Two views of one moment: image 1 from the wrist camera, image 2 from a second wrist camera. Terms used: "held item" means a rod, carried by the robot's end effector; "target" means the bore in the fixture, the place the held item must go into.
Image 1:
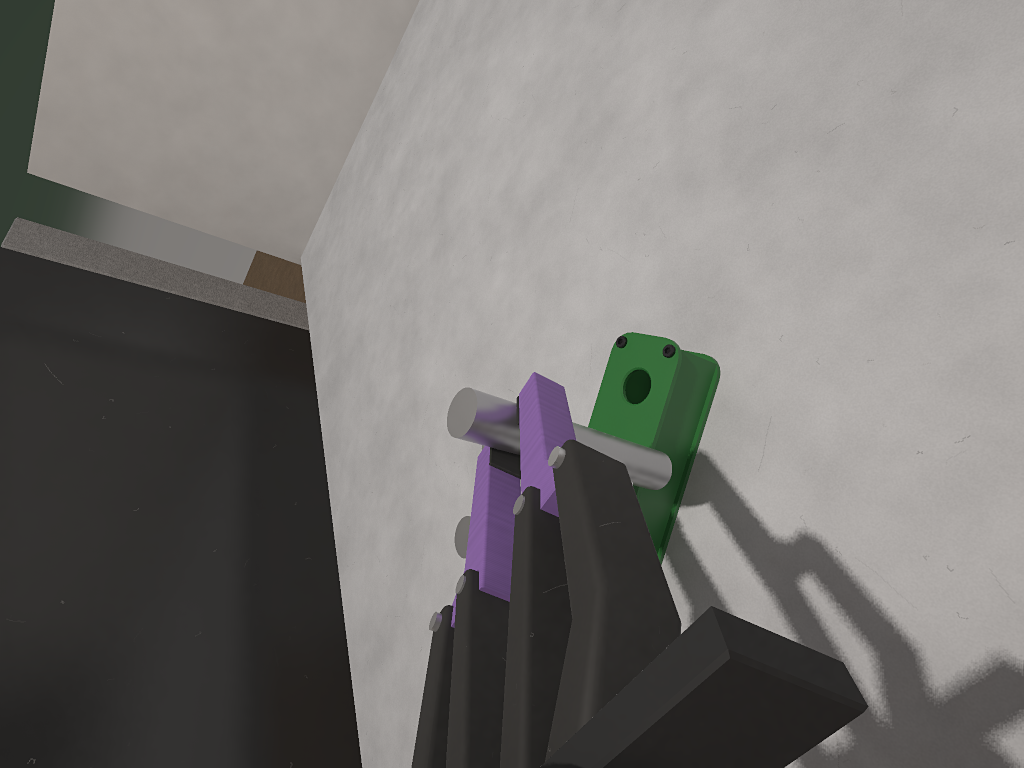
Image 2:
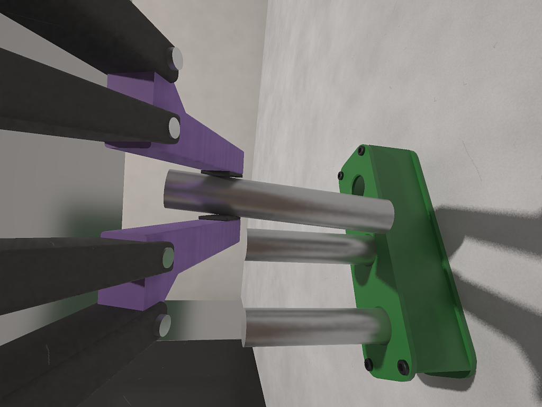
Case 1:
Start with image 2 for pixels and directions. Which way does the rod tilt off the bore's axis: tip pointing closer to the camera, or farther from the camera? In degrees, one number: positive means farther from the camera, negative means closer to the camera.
-2

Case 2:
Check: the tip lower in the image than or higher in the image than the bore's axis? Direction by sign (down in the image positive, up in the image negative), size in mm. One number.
12.8

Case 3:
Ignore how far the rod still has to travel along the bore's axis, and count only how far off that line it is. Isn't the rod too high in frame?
No

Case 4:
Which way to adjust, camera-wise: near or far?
Far.

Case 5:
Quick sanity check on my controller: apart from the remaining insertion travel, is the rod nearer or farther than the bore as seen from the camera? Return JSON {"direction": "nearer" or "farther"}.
{"direction": "nearer"}

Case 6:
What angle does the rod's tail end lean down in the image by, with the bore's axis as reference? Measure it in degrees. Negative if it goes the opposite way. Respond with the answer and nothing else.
-3

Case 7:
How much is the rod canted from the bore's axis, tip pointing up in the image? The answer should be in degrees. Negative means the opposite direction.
-3
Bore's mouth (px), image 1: [635, 386]
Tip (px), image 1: [655, 470]
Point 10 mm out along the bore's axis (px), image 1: [620, 381]
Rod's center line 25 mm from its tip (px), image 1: [613, 457]
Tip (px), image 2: [384, 216]
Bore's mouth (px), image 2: [356, 188]
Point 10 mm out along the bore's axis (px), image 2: [340, 187]
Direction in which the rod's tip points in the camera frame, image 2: [0.98, 0.13, 0.17]
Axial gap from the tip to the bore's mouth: 6.2 mm
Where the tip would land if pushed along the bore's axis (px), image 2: [396, 217]
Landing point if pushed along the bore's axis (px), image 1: [665, 472]

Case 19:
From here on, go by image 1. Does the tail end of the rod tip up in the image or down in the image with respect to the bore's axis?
Up

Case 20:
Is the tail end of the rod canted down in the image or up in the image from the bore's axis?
Up
